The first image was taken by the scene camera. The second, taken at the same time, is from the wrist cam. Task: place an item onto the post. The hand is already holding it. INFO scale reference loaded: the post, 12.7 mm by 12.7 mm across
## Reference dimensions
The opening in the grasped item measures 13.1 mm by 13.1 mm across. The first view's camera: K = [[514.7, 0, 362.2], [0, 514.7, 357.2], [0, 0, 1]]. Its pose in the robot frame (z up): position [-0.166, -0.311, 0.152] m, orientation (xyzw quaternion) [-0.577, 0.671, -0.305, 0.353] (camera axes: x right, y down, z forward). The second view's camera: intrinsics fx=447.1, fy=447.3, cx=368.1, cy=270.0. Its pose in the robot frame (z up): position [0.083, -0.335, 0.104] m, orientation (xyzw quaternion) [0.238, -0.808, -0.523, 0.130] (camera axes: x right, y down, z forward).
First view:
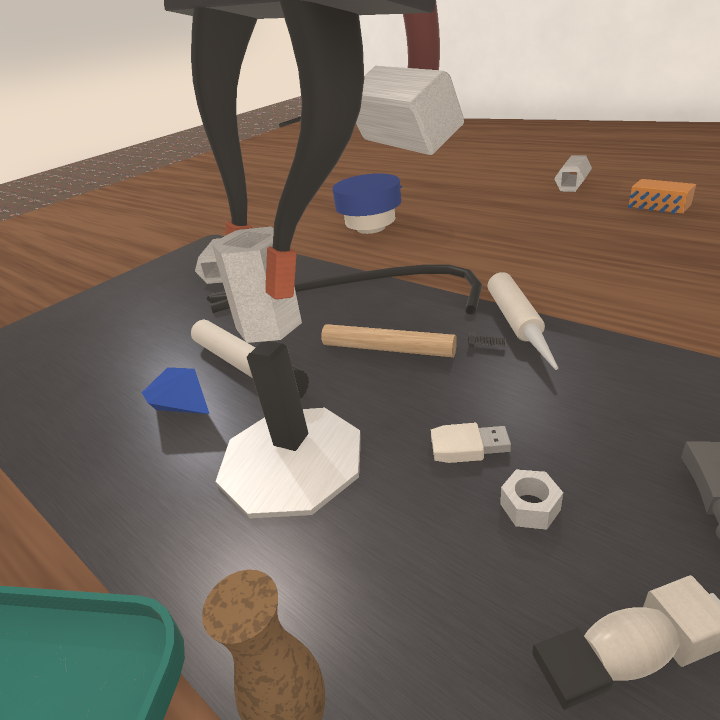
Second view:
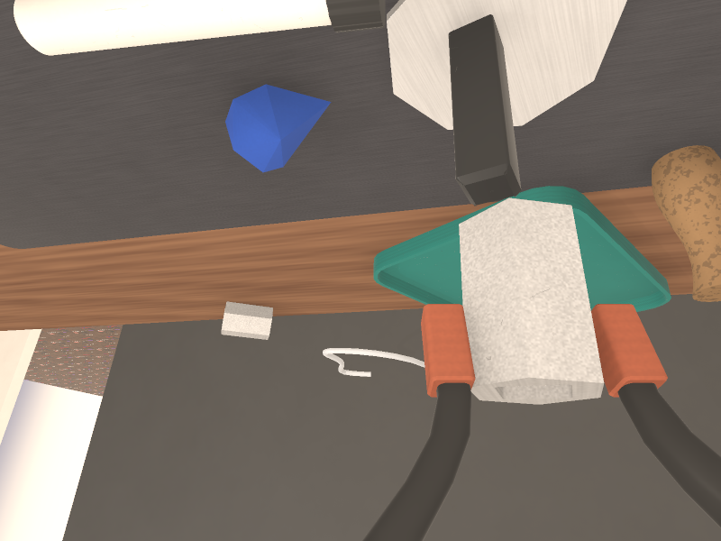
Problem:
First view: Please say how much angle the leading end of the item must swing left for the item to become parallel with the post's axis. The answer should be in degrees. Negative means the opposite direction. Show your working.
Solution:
Leading end at (268, 326)
30 mm back along its center line: (251, 254)
If it were straight, that would be at (250, 255)
The difference has a component of 1.1 px right
At about 2.81 px/mm, that's 1.1 / 2.81 = 0.4 mm
Its tail end leans asin(0.4 / 30) = 1° that way, so its leading end points left
So: -1

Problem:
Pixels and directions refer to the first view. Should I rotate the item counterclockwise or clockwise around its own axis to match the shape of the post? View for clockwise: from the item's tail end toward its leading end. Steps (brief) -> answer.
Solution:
Across its leading end, its midline runs from (247, 342) to (288, 311)
Matched to the post, that would run from (251, 342) to (285, 311)
So it's rolled about 7° clockwise
So: Counterclockwise

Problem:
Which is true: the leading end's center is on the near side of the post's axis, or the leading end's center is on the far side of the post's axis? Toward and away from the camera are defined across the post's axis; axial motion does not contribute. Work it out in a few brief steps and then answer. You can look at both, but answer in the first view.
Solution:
The first view: leading end at (268, 326), post at (265, 348)
The second view: leading end at (516, 229), post at (489, 190)
Let g be the gap along the axis, d the offset away from the first view's camera, and s the offset to the right in the first view
s ≈ 3.4 mm
In the first view it looks 8.0 mm out along the axis: 0.86 g + 0.52 d = 8.0
In the second view it looks 9.2 mm out along the axis: 0.83 g - 0.33 d - 0.45 s = 9.2
Solving: g = 11.5 mm, d = -3.6 mm
So: Near side

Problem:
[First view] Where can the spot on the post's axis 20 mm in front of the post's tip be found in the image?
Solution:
(254, 305)

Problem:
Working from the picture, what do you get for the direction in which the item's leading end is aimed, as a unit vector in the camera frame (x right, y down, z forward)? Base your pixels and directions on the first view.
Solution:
[0.11, 0.82, 0.55]

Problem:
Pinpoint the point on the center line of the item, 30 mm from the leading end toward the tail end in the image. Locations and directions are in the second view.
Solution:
(531, 362)

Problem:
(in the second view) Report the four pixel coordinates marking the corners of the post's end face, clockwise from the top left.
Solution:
(460, 184), (506, 172), (517, 196), (474, 207)

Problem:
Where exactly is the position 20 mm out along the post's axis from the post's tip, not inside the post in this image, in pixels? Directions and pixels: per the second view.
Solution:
(496, 266)

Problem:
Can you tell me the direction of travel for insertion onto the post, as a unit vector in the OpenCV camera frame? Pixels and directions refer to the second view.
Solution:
[0.04, -0.91, 0.42]

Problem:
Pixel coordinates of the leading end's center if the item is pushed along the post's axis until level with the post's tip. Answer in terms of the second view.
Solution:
(511, 186)

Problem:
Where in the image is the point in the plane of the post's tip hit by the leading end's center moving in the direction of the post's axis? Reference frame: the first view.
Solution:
(275, 350)
